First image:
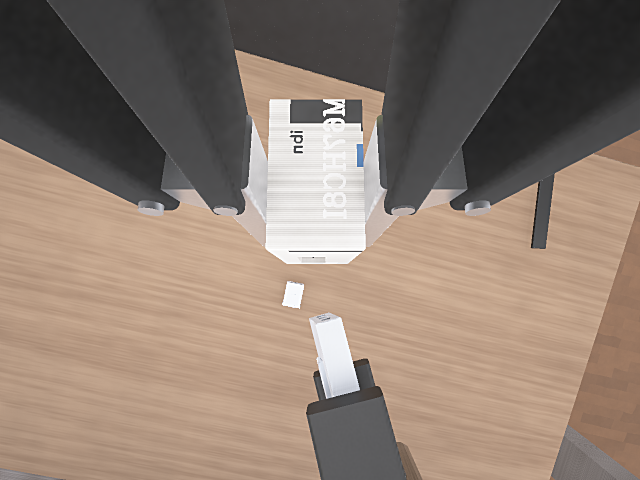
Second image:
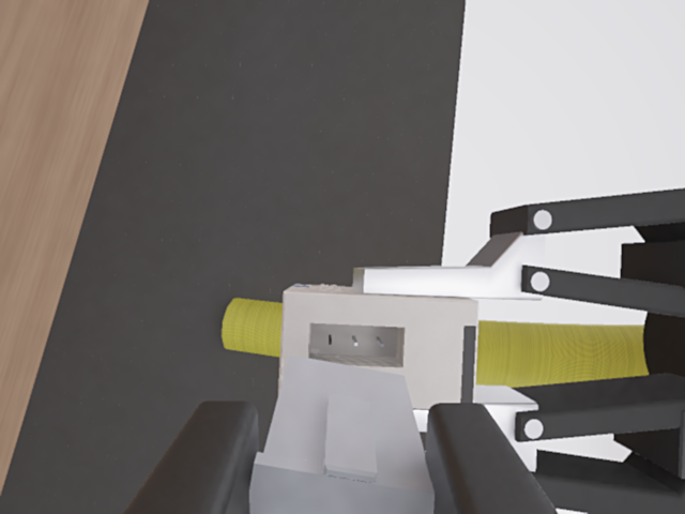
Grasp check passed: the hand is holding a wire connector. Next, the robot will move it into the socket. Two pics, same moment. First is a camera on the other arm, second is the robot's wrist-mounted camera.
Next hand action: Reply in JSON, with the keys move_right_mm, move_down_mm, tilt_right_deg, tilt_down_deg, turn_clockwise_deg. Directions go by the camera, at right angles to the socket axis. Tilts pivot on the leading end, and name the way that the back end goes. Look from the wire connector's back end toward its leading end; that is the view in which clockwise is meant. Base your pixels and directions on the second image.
{"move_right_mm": 3.7, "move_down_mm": -3.6, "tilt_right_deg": 2, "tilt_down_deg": -15, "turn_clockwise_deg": -8}

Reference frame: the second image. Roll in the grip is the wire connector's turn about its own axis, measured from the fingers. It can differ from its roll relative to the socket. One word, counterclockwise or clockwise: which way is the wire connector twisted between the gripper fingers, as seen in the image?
clockwise

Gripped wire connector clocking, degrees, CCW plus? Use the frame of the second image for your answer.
-11°
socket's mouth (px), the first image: [312, 260]
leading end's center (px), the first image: [323, 317]
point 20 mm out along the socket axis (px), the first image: [312, 318]
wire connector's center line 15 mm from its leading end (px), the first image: [334, 360]
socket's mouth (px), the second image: [356, 345]
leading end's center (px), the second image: [342, 385]
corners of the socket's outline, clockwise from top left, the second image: [309, 322], [405, 327], [403, 367], [307, 363]
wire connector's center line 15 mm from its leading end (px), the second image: [342, 436]
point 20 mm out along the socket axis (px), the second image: [363, 365]
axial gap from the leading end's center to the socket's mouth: 20 mm
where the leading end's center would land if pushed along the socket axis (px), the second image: [340, 361]
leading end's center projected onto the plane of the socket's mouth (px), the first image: [323, 261]
